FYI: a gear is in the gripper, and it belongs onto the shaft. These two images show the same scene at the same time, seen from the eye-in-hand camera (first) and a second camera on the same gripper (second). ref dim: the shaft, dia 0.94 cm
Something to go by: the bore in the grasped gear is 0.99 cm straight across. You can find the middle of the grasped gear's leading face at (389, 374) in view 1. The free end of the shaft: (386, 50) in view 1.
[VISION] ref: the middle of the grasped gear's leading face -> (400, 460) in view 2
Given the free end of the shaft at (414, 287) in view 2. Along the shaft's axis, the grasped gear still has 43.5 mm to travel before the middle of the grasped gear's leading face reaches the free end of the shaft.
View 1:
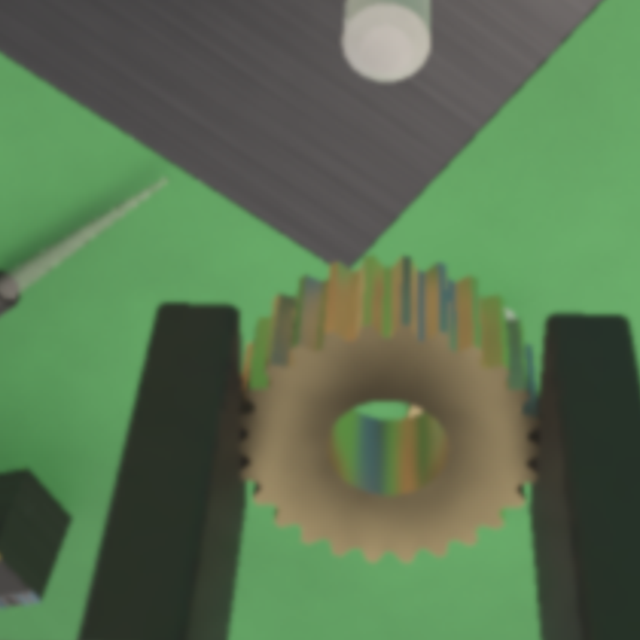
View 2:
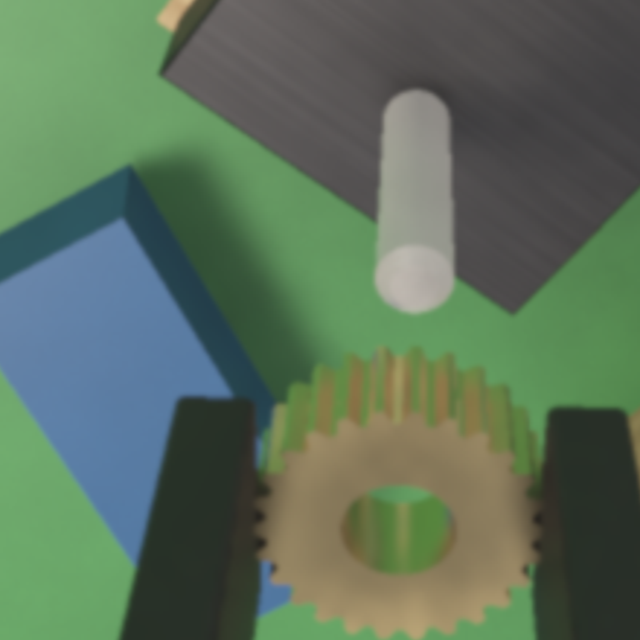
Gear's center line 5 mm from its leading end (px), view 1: (388, 413)
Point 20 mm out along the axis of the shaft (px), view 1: (382, 145)
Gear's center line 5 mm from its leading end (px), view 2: (399, 496)
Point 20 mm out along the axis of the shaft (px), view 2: (413, 387)
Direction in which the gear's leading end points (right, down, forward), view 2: [0.04, -0.49, 0.87]
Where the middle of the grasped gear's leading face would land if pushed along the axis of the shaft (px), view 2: (405, 220)
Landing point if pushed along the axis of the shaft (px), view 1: (395, 123)

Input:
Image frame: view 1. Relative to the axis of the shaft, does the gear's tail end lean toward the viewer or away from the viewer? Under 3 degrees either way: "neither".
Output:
neither

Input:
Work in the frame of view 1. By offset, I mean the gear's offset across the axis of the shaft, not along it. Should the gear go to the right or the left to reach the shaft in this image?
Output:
The left

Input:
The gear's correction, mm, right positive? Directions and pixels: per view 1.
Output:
-1 mm

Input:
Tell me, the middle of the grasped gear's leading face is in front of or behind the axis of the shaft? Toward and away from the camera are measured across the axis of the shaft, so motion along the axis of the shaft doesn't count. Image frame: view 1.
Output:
Behind

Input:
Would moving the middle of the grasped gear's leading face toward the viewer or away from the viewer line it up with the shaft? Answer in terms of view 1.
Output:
Toward
